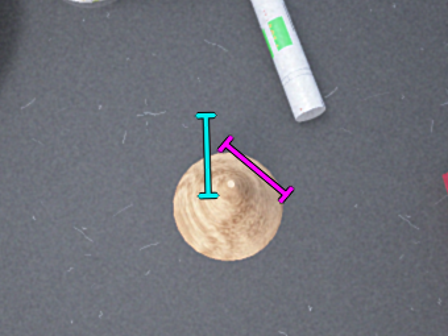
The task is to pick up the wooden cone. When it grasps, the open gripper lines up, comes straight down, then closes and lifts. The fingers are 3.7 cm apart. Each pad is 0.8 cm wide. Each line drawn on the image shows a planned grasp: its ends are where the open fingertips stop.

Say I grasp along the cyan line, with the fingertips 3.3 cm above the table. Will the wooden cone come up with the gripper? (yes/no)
no
